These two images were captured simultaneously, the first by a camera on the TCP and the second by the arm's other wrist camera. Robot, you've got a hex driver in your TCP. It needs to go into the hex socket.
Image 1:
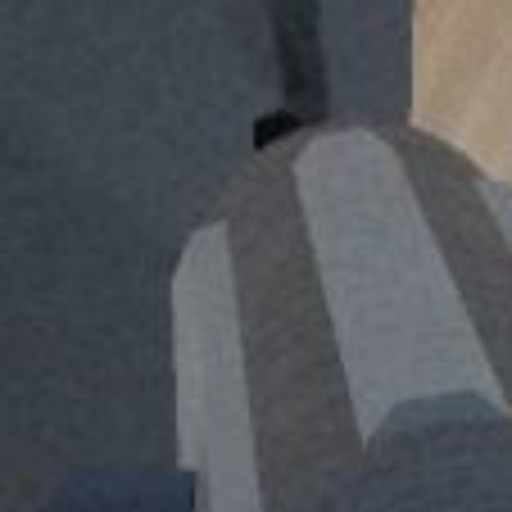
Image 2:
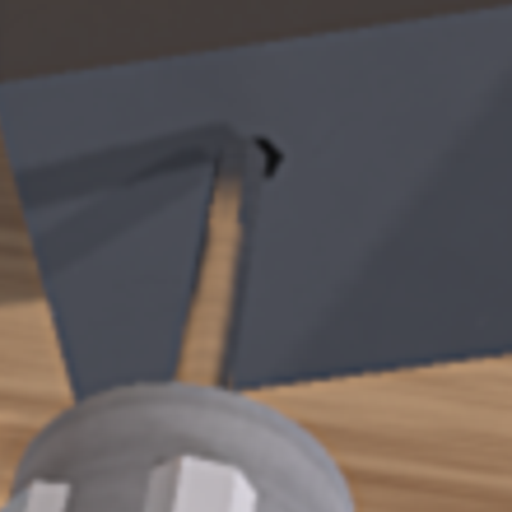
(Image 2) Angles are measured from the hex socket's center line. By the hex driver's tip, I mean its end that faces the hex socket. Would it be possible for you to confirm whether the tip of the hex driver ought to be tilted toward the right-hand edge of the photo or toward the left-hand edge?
It ought to be tilted toward the left-hand edge.

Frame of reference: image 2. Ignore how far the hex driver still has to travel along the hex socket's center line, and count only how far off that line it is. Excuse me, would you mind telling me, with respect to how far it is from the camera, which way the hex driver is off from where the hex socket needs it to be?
Too near the camera

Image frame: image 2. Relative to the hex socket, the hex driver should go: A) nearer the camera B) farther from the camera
B

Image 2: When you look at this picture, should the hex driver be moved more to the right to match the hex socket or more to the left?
right

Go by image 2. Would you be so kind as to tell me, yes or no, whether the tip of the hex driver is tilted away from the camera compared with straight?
Yes

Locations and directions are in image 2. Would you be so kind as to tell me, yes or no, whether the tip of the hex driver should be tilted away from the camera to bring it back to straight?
No
